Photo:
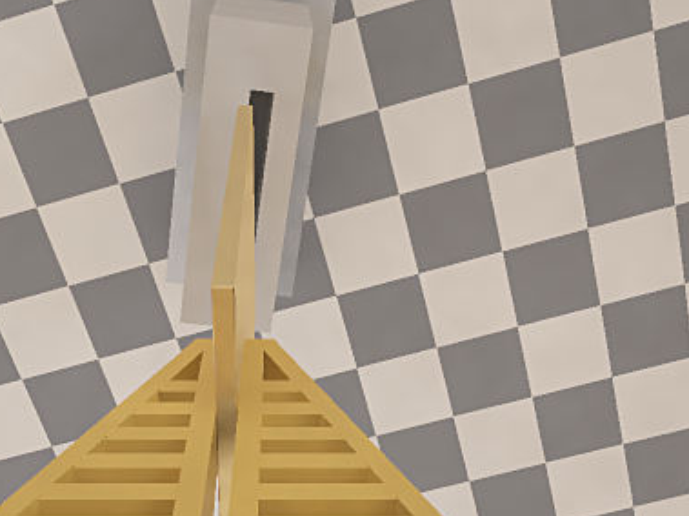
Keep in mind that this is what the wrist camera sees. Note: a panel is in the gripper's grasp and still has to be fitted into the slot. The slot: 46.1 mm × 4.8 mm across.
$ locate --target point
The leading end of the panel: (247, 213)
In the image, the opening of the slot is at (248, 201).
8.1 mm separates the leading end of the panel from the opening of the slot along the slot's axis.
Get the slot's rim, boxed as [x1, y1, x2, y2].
[225, 89, 274, 303]

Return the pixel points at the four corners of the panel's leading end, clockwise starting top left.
(238, 104), (252, 104), (255, 312), (242, 312)

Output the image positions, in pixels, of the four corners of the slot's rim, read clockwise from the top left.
(250, 89), (274, 92), (247, 303), (225, 300)

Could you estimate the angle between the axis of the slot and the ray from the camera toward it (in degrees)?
17.2°

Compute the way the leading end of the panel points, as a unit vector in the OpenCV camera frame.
[0.00, -0.47, 0.88]

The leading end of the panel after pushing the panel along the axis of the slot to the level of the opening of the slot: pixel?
(248, 201)

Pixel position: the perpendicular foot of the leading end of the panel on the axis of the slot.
(247, 213)

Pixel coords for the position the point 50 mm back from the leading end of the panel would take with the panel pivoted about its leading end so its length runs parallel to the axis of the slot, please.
(240, 311)

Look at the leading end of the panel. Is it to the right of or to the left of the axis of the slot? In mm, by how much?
Left, 0.1 mm

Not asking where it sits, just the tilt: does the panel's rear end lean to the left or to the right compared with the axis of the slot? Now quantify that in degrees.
Left, 0.3°

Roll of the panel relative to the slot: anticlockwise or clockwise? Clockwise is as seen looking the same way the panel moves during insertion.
Anticlockwise

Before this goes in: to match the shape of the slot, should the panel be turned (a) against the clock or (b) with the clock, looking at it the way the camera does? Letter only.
b

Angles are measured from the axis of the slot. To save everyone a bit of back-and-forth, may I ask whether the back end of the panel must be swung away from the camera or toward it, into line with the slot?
Toward

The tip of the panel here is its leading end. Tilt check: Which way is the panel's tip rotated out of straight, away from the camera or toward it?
The tip is rotated 2.2° toward the camera.
